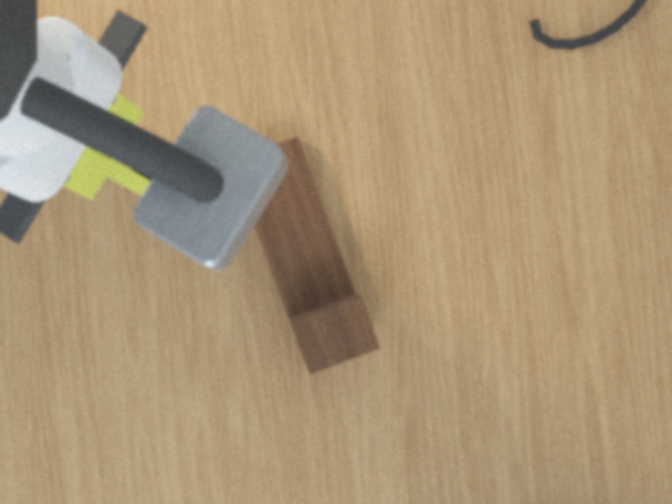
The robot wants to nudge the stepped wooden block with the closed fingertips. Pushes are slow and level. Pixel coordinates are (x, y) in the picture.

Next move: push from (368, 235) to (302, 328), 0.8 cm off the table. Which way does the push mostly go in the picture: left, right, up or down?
down

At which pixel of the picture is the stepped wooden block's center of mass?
(313, 281)

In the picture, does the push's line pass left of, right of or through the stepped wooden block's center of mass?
Right of it

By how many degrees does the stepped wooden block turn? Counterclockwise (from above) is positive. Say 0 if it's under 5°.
-17
